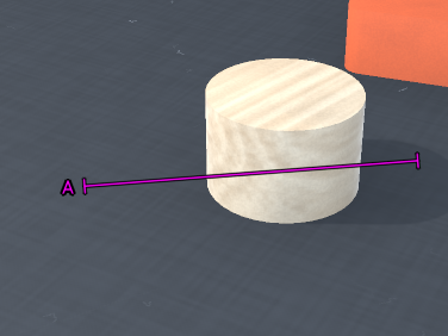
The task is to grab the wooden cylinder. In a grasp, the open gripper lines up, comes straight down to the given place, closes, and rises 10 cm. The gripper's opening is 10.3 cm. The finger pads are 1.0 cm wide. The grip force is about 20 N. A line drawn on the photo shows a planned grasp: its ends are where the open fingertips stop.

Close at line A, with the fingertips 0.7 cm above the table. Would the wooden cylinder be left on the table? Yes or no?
No
